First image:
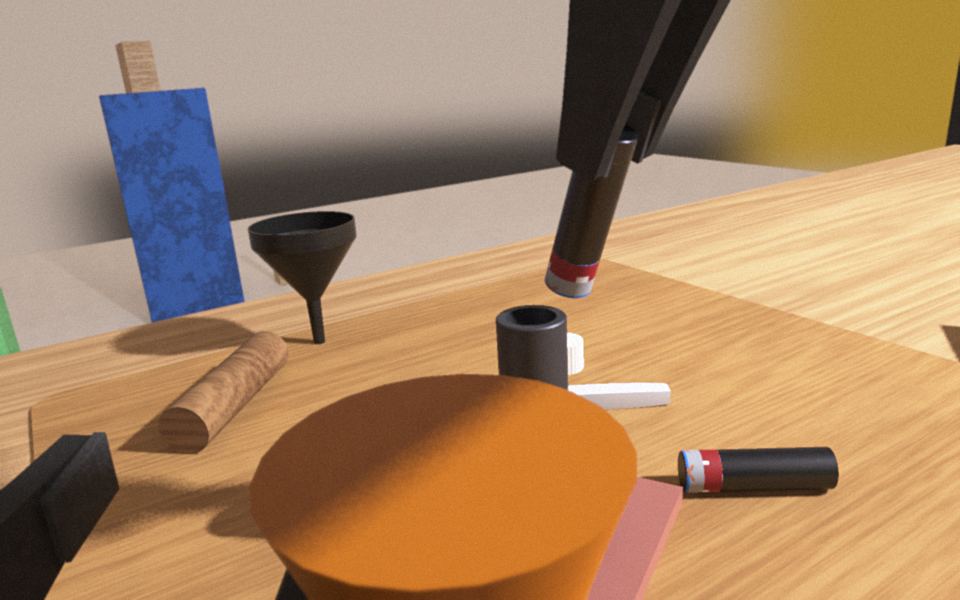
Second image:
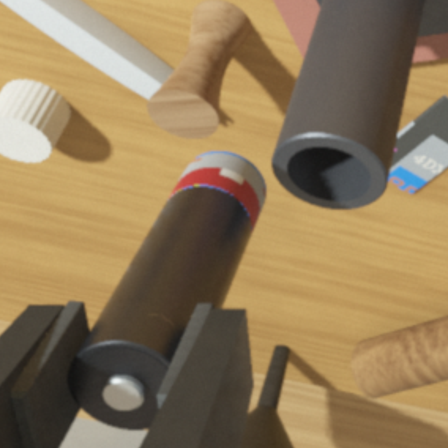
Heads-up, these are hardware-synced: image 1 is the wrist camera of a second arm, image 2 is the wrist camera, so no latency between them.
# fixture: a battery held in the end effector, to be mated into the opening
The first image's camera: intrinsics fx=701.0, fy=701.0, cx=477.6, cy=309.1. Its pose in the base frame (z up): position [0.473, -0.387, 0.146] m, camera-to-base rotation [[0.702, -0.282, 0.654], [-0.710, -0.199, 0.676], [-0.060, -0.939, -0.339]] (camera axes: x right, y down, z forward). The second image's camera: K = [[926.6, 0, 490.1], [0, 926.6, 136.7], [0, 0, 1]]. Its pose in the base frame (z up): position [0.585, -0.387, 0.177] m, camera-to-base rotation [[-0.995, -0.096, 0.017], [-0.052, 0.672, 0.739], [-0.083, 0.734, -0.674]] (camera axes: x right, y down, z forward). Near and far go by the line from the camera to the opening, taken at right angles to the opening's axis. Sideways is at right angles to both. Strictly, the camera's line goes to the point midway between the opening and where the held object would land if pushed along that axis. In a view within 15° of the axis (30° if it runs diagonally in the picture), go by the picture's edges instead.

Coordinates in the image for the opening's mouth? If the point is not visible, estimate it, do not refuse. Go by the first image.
(531, 316)
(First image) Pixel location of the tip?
(567, 284)
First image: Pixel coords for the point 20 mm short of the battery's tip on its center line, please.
(583, 228)
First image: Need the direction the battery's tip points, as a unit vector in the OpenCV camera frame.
[-0.15, 0.78, 0.60]
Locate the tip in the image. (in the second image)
(225, 187)
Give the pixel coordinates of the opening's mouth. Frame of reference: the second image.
(329, 174)
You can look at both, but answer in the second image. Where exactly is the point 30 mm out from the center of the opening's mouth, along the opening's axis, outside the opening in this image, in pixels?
(289, 324)
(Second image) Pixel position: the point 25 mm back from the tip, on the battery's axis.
(183, 271)
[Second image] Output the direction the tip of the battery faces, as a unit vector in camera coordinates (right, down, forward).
[-0.01, -0.45, 0.89]
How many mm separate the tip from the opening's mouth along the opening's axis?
5 mm
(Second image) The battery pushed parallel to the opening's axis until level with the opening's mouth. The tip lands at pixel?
(233, 165)
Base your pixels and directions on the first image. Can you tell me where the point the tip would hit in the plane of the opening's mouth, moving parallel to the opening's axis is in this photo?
(567, 300)
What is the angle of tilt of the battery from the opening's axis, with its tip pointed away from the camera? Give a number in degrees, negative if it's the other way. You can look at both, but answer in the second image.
+21
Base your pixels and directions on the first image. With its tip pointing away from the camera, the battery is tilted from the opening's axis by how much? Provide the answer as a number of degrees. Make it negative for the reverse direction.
+17
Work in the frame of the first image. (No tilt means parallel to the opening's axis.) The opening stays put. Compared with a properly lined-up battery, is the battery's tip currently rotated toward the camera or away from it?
The tip is rotated 17° away from the camera.
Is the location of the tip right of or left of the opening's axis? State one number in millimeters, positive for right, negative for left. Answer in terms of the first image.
+11
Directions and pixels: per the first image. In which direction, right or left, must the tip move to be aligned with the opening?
Left
